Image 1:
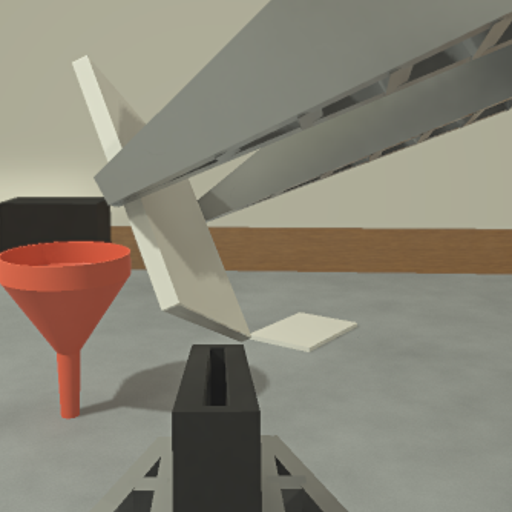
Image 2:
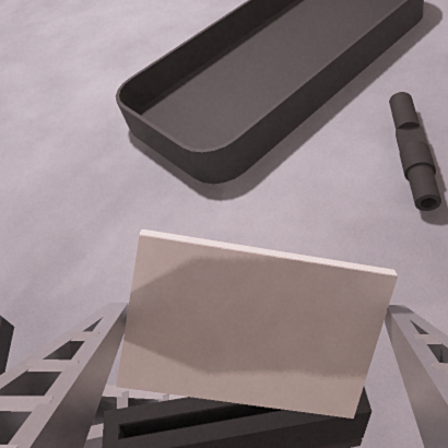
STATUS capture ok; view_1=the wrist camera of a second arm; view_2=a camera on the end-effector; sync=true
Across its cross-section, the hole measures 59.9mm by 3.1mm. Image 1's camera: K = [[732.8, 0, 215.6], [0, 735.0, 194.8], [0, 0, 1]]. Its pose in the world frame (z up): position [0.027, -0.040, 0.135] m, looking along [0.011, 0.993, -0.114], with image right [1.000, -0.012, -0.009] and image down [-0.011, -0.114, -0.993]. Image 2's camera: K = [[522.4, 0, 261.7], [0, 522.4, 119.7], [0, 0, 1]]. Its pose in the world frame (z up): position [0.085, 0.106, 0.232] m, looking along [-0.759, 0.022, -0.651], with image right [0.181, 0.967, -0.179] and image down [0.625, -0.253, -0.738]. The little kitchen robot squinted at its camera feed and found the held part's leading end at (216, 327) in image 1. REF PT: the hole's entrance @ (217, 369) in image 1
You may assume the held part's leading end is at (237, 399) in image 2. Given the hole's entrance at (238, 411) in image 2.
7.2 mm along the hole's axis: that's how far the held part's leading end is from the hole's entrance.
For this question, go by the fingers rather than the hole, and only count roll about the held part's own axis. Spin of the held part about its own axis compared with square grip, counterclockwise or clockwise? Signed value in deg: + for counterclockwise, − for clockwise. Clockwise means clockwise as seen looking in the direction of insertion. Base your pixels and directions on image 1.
2.3
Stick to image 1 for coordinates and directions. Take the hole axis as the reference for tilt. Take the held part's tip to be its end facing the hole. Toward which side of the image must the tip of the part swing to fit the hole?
Left
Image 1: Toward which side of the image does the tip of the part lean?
Right
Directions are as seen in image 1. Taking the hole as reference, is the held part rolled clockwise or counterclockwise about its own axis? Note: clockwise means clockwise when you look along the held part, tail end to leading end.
Clockwise
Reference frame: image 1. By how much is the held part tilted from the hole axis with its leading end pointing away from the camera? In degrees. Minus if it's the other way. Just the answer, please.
-15.9
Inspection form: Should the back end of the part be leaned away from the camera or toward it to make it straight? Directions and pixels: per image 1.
The back end should be leaned 15.9° toward the camera.
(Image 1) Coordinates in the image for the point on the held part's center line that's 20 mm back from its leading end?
(177, 226)
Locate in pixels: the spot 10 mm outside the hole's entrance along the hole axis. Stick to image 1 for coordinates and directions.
(216, 311)
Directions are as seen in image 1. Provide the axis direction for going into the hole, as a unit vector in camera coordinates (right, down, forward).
[0.01, 1.00, -0.08]
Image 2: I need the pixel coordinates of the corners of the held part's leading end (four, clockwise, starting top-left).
(118, 379), (351, 410), (353, 419), (115, 387)
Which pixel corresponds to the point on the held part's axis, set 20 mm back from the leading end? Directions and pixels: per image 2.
(252, 332)
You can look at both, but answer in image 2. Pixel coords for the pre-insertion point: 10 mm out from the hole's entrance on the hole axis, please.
(237, 394)
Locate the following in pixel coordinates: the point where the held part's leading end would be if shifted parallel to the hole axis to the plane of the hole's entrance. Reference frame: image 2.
(237, 411)
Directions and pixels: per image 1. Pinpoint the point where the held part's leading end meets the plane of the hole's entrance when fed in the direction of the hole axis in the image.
(217, 369)
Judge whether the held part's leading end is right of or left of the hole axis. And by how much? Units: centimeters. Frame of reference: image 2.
0.01 cm left
